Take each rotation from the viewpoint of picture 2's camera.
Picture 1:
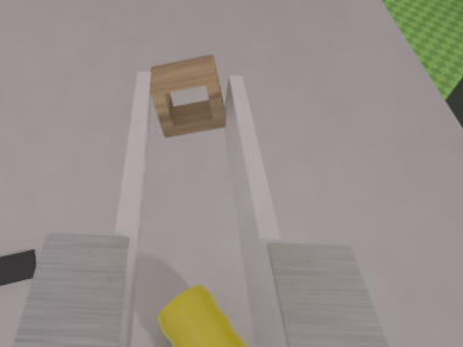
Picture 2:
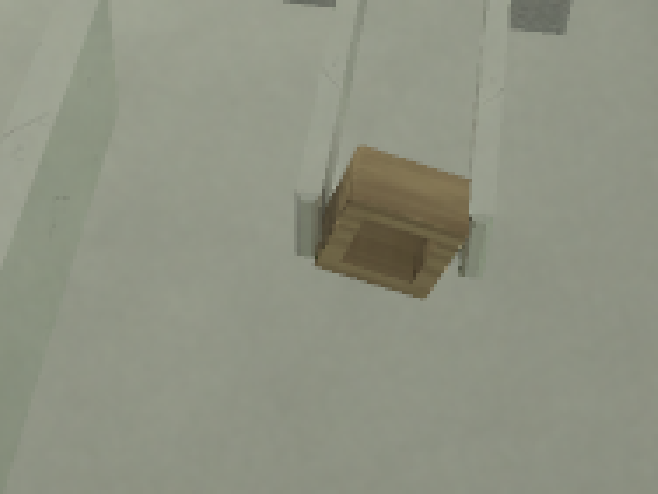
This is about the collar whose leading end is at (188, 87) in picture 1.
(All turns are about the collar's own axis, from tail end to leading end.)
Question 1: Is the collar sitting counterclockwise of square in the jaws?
No
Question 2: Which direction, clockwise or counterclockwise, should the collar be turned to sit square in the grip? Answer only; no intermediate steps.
Counterclockwise
